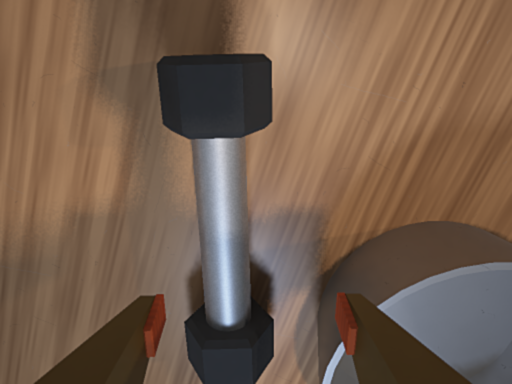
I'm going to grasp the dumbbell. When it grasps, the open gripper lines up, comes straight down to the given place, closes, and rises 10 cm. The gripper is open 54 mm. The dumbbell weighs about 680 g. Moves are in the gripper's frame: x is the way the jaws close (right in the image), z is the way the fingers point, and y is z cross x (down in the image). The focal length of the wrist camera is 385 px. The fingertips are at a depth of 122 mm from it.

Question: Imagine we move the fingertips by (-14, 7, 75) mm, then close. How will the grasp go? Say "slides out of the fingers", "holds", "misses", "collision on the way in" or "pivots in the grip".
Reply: holds

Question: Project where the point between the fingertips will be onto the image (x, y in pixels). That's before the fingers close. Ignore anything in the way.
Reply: (222, 225)

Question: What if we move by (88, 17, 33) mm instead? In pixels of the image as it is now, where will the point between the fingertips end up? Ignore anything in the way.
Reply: (462, 287)

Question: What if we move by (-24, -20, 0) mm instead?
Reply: (168, 249)

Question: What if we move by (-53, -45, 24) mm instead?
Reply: (90, 147)

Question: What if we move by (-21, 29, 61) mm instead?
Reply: (207, 278)
